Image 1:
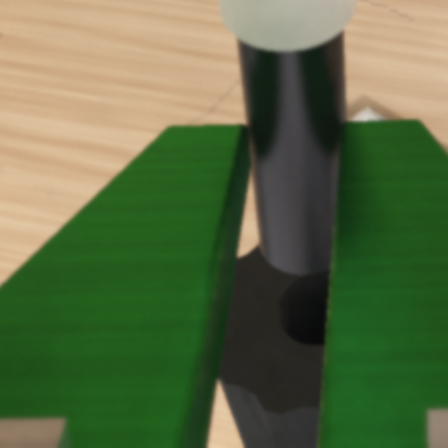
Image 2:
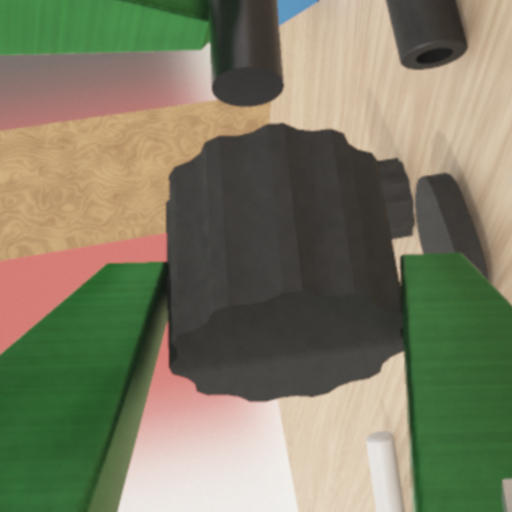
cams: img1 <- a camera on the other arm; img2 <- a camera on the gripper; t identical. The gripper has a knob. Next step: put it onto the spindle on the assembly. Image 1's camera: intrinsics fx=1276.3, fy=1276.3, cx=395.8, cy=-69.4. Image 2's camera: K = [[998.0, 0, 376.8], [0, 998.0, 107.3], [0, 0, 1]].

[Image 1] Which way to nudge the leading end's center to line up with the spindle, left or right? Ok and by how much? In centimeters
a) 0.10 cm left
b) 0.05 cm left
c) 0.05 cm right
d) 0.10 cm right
a

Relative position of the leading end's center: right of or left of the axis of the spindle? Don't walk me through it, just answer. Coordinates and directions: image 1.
right

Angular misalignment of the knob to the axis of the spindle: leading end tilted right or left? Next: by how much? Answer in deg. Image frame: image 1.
left, 7°

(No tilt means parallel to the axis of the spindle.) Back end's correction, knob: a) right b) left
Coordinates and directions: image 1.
b

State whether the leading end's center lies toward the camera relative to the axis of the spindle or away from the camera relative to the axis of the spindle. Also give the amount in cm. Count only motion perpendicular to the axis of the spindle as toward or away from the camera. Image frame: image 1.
away, 0.19 cm

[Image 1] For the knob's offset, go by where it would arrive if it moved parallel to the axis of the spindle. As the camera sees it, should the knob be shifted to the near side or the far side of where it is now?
the near side
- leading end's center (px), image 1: (321, 306)
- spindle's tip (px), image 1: (305, 235)
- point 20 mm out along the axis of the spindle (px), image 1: (314, 365)
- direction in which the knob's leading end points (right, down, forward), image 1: [-0.12, -0.78, -0.62]
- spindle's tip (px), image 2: (247, 87)
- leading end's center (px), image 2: (274, 190)
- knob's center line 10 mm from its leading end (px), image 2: (283, 273)
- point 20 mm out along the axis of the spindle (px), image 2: (257, 251)
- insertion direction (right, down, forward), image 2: [-0.12, -0.84, 0.53]
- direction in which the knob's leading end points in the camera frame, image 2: [-0.15, -0.77, 0.62]
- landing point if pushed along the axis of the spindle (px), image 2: (267, 84)
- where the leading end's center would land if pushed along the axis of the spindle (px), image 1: (315, 216)

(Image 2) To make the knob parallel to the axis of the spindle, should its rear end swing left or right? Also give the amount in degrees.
left, 1°

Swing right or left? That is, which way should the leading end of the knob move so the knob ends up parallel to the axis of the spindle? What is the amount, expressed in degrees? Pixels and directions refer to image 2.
right, 1°
